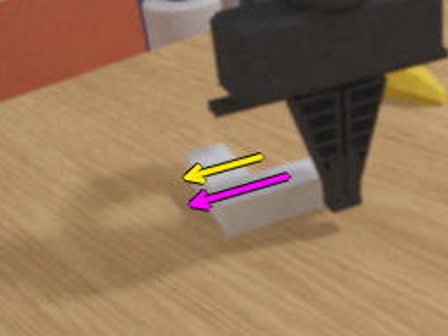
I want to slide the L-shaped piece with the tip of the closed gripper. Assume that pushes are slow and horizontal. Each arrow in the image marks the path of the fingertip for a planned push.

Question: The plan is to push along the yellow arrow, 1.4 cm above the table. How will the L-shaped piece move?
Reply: It slides, and turns counterclockwise by about 45° (seen from above).
